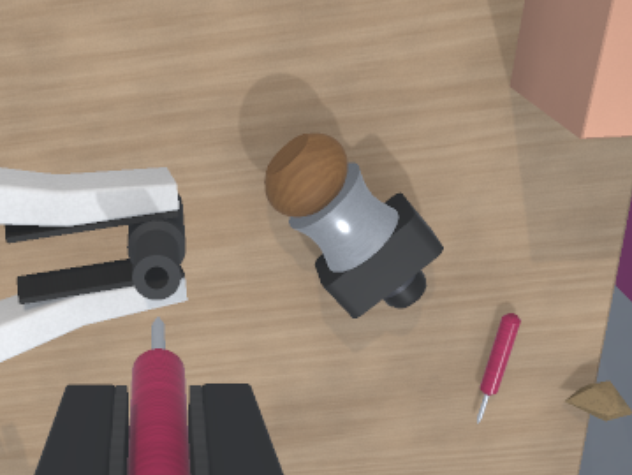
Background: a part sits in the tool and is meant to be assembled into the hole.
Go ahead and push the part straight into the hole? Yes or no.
Yes. It's lined up and straight, so slide it straight in.
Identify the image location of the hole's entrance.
[156, 278]
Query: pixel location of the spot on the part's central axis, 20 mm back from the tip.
[158, 369]
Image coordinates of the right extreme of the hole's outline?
[168, 278]
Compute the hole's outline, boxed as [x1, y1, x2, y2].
[144, 266, 168, 289]
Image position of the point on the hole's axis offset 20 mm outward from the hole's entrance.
[156, 322]
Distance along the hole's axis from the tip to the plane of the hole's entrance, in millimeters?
16.7 mm
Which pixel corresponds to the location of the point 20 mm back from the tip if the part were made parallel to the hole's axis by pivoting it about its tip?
[158, 369]
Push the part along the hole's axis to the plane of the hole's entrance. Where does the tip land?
[158, 281]
